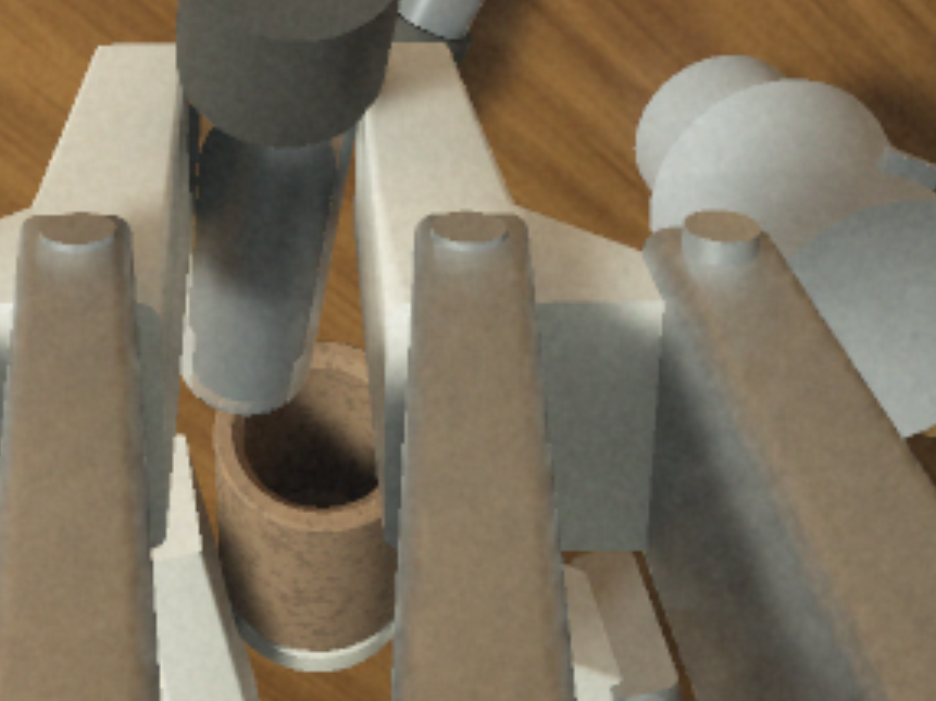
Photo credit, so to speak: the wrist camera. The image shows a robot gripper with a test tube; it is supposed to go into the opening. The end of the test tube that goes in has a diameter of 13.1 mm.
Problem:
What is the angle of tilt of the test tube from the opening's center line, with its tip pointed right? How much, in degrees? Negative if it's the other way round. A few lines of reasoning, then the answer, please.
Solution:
Tip at (244, 355)
50 mm back along its center line: (277, 80)
If it were straight, that would be at (238, 20)
The difference has a component of 41.1 px right
At about 13.06 px/mm, that's 41.1 / 13.06 = 3.1 mm
Its rear end leans asin(3.1 / 50) = 4° that way, so its tip points left
Answer: -4
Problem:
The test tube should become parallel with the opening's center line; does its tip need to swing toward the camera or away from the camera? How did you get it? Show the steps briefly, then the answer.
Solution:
If it were straight, the test tube would be seen about 31° from end-on
It's seen about 25° from end-on
Its rear end leans 31 - 25 = 6° toward the camera, so its tip points away from the camera
Answer: Toward
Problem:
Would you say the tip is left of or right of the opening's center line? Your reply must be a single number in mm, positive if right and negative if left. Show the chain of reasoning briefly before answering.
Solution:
Tip at (244, 355), opening at (321, 431)
Gap along the axis ≈ 24.4 mm
Pushed straight in, it lands at (246, 475)
Its miss has a component of 74.4 px left
Scale that way ≈ 9.41 px/mm
Offset = 74.4 / 9.41 = 7.9 mm
Answer: -7.9
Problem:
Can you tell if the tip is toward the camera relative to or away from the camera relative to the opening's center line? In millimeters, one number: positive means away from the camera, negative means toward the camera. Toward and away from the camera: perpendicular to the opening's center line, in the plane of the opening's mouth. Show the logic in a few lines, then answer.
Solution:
Tip at (244, 355), opening at (321, 431)
Gap along the axis ≈ 24.4 mm
Pushed straight in, it lands at (246, 475)
Its miss has a component of 46.2 px toward the camera
Scale that way ≈ 8.43 px/mm
Offset = 46.2 / 8.43 = 5.5 mm
Answer: -5.5
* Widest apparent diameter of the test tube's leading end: 122 px
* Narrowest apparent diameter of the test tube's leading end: 111 px
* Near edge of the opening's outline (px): (321, 503)
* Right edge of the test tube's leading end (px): (304, 358)
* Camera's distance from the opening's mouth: 22.3 cm
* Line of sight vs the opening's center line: 29 degrees
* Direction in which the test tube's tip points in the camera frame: [-0.04, 0.54, 0.84]
